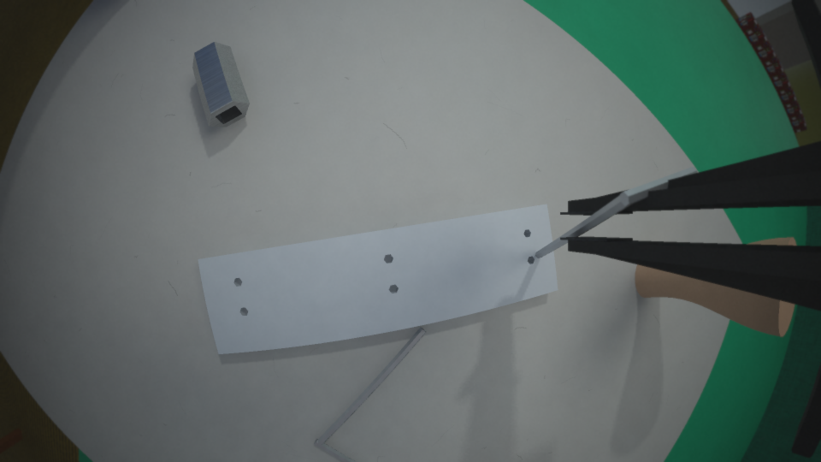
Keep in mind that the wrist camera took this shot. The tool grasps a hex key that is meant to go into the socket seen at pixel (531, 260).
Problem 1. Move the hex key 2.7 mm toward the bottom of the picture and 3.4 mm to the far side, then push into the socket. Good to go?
Not yet. That move goes the wrong way. Tilt the hex key's back end 11° toward the bottom of the picture and 16° to the far side, pivoting on its tip. Roll it 6° clockwise, as seen from its back end. Shift the hex key 2.7 mm toward the bottom of the picture and 3.4 mm to the near side. Then guide it straight in.
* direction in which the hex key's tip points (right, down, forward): [0.07, 0.26, 0.96]
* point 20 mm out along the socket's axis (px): (556, 263)
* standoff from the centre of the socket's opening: 0.7 mm
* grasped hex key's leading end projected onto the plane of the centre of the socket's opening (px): (537, 254)
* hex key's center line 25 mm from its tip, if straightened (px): (572, 257)
